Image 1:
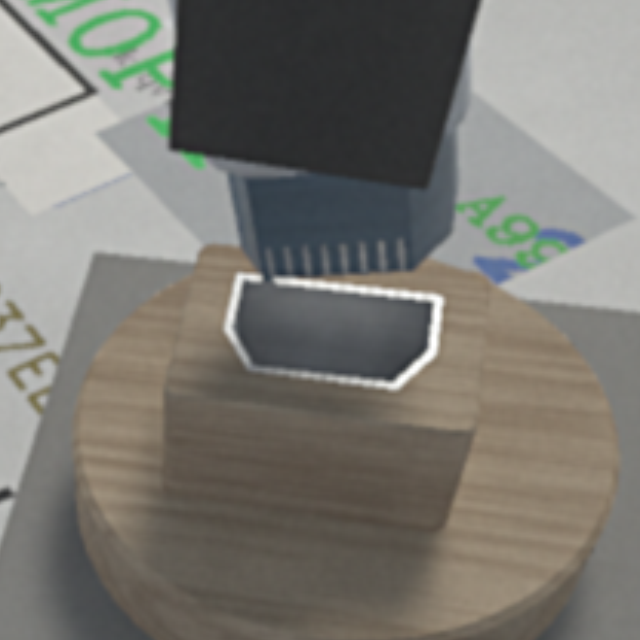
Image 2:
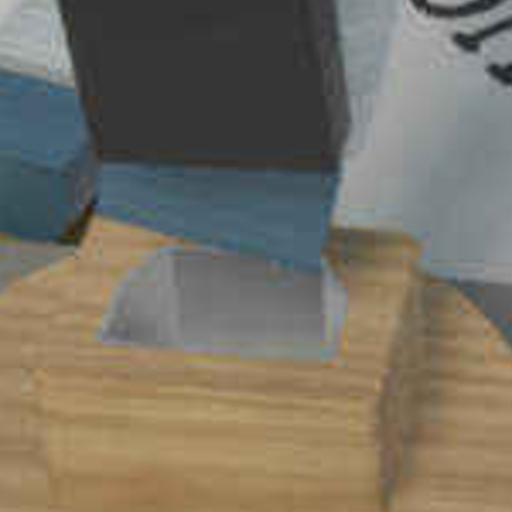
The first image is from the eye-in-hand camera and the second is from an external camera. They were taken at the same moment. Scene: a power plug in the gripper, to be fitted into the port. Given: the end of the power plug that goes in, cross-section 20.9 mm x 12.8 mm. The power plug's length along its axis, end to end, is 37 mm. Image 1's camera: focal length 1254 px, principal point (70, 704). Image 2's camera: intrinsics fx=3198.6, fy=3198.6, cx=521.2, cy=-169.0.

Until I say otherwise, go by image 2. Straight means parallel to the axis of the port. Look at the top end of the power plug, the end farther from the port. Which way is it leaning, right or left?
Right
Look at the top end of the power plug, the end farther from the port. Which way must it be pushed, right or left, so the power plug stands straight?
Left
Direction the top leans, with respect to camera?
Toward the camera.
